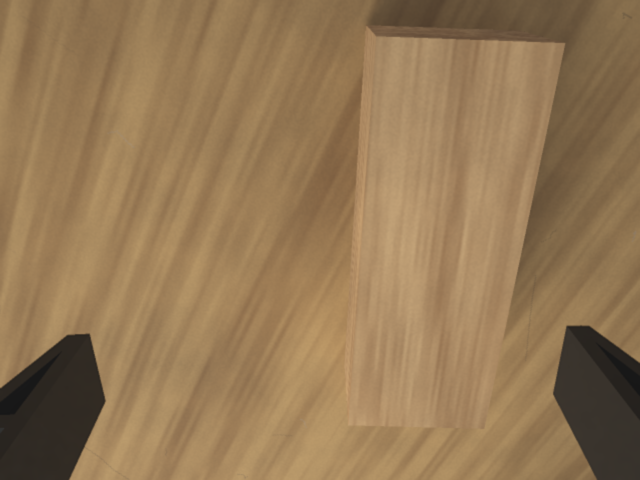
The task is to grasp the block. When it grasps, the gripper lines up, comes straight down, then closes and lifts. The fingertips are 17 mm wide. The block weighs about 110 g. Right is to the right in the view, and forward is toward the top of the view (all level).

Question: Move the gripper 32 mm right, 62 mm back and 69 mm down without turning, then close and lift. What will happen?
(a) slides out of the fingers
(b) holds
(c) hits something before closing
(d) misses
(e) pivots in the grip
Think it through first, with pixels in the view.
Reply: Open fingertips: (287, 385) and (542, 381)
Their height above the table: 15 mm
Way in: clear.
The fingers overlap it by 18 mm from their tips.
Width at the pads: 44 mm
Once gripped, the pads press on it head-on.
Weight: about 110 g
Center of mass: (429, 240), 57 mm horizontally from the middle of where it's gripped
The pads can hold that.
Answer: b

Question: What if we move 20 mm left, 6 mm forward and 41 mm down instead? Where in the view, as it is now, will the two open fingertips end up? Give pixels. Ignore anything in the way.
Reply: (75, 250) and (425, 243)
